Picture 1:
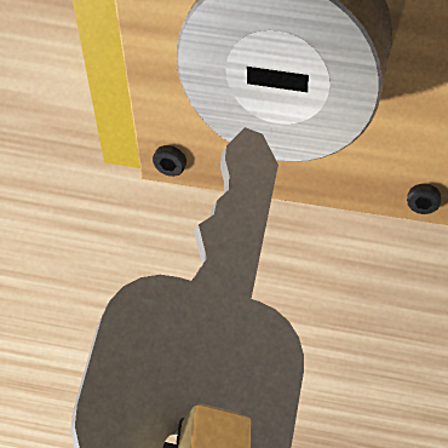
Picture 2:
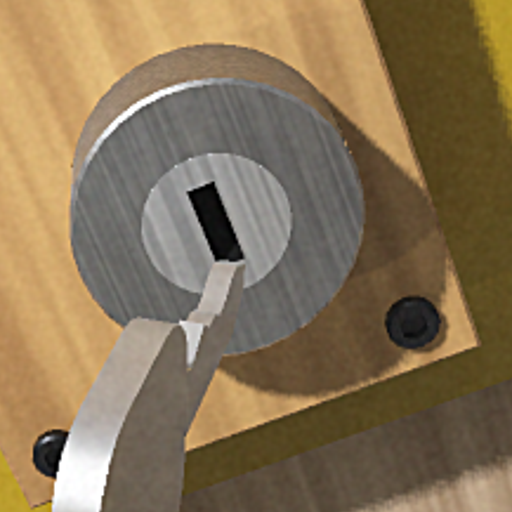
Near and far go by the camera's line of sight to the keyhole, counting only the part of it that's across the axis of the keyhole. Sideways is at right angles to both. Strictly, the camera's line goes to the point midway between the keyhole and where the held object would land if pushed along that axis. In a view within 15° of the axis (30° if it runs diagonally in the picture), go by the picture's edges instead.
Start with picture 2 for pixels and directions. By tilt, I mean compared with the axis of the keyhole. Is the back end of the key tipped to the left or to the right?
left
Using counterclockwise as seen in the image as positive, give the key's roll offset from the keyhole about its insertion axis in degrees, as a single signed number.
-24
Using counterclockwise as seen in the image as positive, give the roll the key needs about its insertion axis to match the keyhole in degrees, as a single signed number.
24
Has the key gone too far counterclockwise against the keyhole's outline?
No
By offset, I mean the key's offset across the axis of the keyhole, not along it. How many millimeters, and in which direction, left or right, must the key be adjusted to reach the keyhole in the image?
1 mm, left
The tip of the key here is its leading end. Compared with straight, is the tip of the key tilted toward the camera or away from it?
The tip is tilted 5° toward the camera.
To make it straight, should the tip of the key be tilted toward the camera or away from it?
The tip should be tilted 5° away from the camera.
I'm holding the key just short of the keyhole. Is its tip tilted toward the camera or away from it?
Toward the camera.
